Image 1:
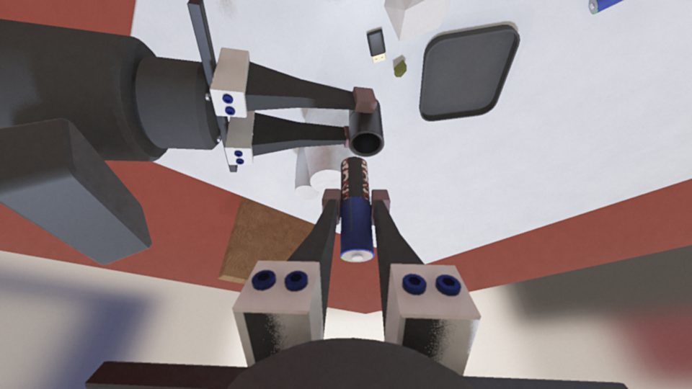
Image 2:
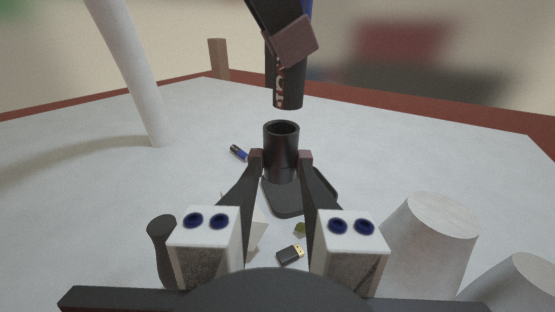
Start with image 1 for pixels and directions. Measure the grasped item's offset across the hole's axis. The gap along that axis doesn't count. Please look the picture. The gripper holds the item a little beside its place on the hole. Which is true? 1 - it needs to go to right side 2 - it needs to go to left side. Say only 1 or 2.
1
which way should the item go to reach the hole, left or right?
right
